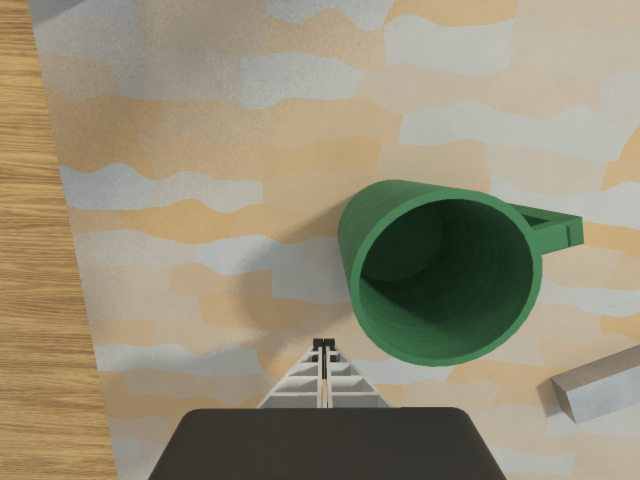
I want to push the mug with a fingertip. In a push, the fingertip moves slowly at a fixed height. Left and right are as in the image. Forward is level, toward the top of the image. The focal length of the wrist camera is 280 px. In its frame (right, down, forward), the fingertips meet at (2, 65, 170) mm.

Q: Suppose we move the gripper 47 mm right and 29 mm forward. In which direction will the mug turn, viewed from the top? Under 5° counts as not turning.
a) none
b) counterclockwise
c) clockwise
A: b
